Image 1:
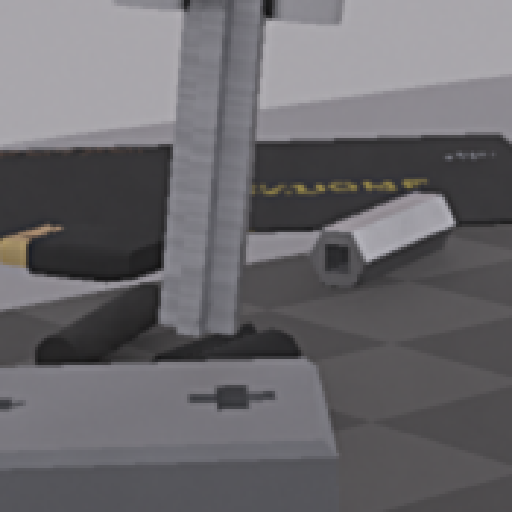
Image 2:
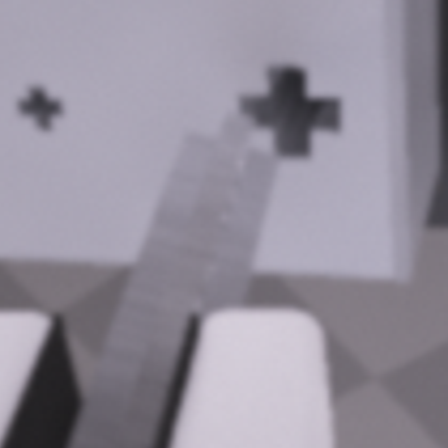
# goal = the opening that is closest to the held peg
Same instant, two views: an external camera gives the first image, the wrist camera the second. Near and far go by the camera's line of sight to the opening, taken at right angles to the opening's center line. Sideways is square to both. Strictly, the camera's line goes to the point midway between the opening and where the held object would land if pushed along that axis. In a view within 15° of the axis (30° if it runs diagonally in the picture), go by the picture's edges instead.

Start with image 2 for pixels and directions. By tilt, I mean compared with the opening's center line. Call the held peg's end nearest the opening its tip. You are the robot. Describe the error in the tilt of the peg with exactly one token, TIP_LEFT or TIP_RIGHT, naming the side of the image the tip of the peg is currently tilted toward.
TIP_LEFT
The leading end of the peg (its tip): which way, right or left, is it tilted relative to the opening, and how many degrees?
Left, 5.4°
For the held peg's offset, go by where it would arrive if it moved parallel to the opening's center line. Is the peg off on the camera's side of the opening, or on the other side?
the other side
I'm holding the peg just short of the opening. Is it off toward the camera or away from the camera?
It's off away from the camera.
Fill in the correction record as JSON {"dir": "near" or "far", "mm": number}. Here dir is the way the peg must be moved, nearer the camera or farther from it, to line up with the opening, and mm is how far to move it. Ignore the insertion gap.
{"dir": "near", "mm": 2.2}
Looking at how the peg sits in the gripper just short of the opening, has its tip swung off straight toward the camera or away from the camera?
Its tip has swung 3.0° away from the camera.
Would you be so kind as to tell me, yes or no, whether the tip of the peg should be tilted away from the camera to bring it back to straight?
No
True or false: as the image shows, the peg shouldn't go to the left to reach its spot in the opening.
True
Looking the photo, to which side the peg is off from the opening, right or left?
Left
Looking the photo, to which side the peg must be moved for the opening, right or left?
Right
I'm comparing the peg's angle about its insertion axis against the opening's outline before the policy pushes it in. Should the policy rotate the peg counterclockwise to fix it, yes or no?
Yes.
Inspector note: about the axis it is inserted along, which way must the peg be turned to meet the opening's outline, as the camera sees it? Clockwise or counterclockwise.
counterclockwise
